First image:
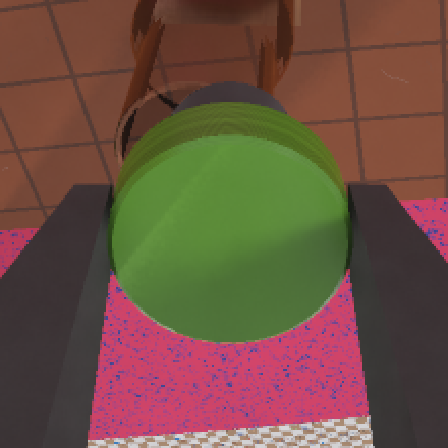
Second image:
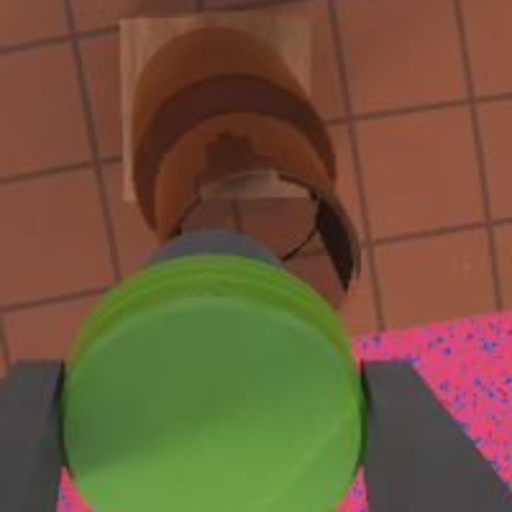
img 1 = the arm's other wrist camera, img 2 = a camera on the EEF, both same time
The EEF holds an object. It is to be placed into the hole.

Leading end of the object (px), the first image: (230, 140)
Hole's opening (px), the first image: (191, 151)
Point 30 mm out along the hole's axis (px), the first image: (176, 239)
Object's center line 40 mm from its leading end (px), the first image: (230, 249)
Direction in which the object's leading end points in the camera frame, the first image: [0.00, -0.53, 0.85]
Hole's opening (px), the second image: (261, 267)
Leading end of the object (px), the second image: (212, 303)
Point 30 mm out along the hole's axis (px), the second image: (282, 342)
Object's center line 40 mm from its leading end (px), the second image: (212, 439)
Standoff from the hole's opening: 3.0 mm
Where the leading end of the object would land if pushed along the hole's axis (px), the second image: (211, 296)
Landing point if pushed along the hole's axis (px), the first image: (231, 133)
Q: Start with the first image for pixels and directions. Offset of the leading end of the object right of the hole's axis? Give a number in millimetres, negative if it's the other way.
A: 7.4
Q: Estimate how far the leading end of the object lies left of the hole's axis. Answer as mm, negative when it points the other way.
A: -7.4
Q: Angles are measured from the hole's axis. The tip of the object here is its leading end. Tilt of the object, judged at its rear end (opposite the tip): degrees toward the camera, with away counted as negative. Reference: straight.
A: 5°
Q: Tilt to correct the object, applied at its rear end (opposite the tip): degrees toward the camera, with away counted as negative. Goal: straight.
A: -5°
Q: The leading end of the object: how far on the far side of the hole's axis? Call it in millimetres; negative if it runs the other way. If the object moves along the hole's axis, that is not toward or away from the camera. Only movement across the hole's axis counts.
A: -5.8
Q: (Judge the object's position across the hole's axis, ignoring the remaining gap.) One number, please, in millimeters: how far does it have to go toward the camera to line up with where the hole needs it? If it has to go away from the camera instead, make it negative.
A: -5.8 mm
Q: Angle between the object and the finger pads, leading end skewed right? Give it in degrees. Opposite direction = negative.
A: 0
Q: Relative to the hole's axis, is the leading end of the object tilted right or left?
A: Left
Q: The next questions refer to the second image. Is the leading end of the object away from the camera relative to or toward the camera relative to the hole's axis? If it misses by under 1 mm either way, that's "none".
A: Away
